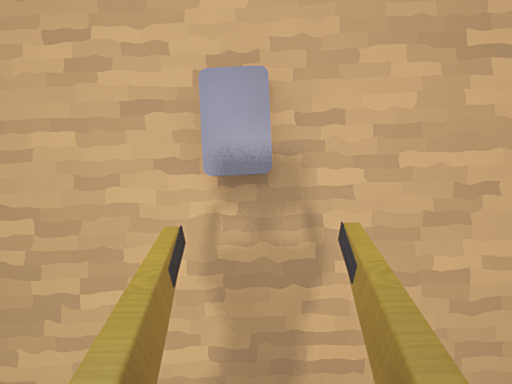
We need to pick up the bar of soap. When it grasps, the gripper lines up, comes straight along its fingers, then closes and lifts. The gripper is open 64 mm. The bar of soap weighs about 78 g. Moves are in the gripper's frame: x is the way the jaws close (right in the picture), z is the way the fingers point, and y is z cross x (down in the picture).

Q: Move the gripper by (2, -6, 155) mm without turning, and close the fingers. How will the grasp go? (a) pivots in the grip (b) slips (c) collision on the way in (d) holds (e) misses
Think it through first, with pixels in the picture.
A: Open fingertips: (220, 93) and (300, 91)
Their height above the table: 6 mm
Way in: a finger hits the bar of soap at (217, 110).
Answer: c
